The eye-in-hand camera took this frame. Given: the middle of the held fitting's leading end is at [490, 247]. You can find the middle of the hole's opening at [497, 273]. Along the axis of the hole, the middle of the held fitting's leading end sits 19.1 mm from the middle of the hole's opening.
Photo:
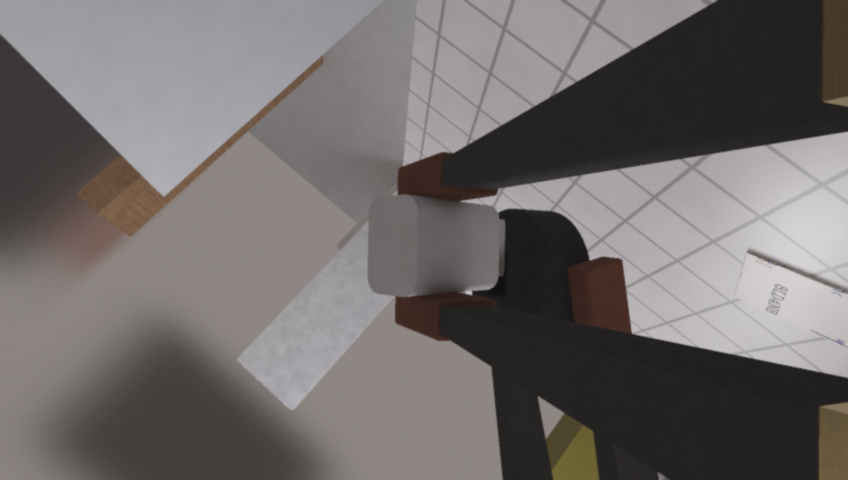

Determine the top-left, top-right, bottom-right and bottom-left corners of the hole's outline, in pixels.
[489, 248], [508, 250], [505, 299], [486, 294]

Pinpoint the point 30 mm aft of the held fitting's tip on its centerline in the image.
[406, 245]

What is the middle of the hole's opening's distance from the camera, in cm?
17.6 cm

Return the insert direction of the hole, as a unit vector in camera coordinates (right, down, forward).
[0.89, 0.03, 0.45]

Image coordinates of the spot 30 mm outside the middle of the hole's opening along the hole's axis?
[411, 272]

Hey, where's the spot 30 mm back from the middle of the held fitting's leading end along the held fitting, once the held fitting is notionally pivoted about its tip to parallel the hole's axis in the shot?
[383, 244]

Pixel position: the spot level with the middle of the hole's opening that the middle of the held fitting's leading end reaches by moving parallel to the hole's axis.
[548, 248]

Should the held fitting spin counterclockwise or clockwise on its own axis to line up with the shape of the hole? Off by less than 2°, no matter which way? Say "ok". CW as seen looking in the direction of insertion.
Clockwise

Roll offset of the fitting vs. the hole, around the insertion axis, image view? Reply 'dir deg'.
ccw 3.5

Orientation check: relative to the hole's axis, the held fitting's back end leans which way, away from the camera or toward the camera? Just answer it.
Toward

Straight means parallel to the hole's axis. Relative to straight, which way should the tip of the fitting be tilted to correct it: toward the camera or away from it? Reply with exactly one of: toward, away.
toward

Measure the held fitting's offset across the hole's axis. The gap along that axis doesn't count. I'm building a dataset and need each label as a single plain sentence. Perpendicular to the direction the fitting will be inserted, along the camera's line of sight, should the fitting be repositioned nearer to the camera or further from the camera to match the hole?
It should be repositioned further from the camera.

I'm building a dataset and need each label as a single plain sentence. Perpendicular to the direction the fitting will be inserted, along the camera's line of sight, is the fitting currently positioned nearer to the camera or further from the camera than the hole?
It is positioned nearer to the camera.

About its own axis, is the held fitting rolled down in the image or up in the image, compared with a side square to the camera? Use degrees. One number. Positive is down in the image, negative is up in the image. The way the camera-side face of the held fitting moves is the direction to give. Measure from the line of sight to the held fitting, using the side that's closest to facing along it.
0.0

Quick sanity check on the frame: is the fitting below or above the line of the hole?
Above
